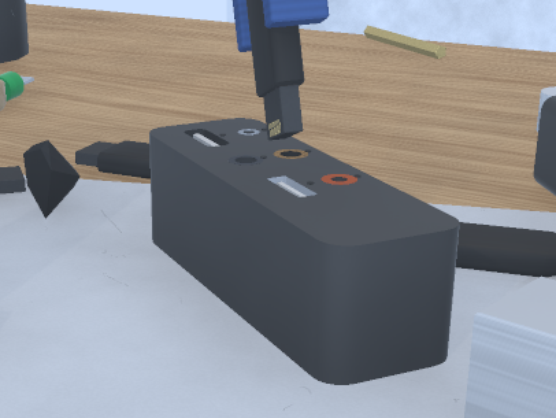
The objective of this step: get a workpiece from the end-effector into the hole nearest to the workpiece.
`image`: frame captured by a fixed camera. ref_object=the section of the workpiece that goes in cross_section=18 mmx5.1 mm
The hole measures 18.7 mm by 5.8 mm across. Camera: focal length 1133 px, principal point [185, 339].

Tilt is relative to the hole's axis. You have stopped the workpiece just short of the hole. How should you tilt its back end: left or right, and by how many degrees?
Right, 8°
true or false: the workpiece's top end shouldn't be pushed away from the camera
true
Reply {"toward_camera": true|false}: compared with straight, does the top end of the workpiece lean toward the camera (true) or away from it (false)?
{"toward_camera": false}
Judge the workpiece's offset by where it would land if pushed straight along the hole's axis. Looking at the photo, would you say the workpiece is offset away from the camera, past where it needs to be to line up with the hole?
No
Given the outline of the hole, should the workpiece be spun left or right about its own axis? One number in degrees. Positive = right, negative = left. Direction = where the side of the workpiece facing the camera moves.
+12
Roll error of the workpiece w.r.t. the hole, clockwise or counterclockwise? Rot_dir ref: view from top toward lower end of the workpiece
clockwise
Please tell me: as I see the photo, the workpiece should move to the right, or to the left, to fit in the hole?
To the right
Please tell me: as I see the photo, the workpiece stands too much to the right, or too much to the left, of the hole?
Too much to the left
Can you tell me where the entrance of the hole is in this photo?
[291, 186]
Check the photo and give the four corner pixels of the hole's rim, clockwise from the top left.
[266, 178], [285, 175], [318, 194], [298, 197]
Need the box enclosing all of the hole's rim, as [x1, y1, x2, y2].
[266, 175, 318, 197]
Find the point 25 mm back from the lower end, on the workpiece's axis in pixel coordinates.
[274, 39]
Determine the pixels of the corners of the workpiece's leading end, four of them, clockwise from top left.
[267, 140], [284, 133], [303, 131], [285, 138]
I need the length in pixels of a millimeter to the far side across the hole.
1.1
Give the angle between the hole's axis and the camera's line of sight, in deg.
73 deg
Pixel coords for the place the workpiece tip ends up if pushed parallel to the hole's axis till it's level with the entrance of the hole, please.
[283, 190]
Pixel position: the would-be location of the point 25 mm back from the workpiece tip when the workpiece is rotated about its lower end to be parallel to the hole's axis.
[287, 39]
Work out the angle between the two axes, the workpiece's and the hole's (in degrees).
21 deg
